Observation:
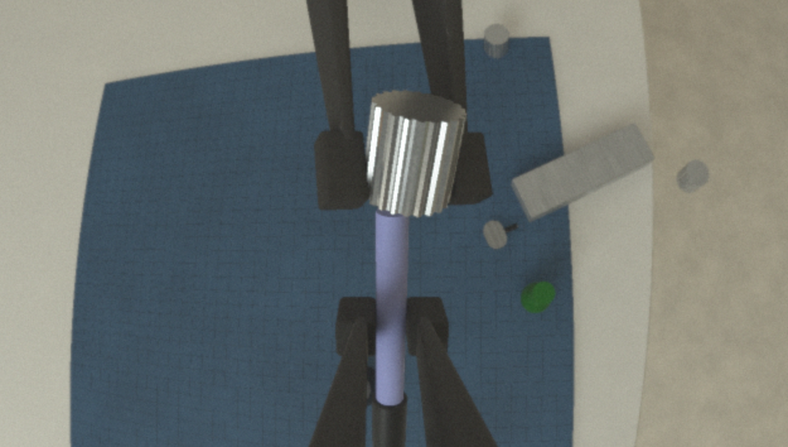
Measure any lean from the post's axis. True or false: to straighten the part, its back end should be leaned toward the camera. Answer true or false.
false
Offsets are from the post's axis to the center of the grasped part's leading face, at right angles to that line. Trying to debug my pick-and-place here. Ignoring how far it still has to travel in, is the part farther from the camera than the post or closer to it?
Closer
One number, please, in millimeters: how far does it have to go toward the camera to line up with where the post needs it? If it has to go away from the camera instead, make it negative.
-3 mm
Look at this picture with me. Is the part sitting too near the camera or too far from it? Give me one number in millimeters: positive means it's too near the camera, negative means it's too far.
+3 mm
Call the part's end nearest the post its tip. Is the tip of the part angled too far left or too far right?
Too far left
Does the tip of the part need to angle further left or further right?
Further right
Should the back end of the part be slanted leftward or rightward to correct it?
It should be slanted leftward.
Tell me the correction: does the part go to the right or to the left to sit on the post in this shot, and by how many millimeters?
To the left, 3 millimeters
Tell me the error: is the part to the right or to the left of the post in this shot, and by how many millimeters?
To the right, 3 millimeters
